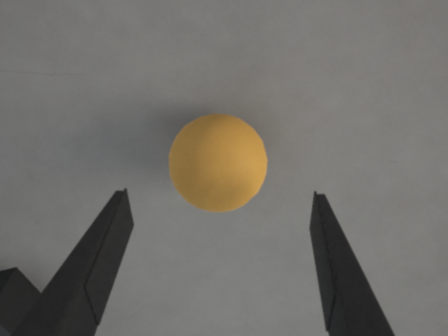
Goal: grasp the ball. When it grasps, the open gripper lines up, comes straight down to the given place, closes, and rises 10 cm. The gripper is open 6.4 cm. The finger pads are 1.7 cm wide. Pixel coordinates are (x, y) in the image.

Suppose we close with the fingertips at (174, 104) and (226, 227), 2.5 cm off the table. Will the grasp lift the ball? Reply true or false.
true
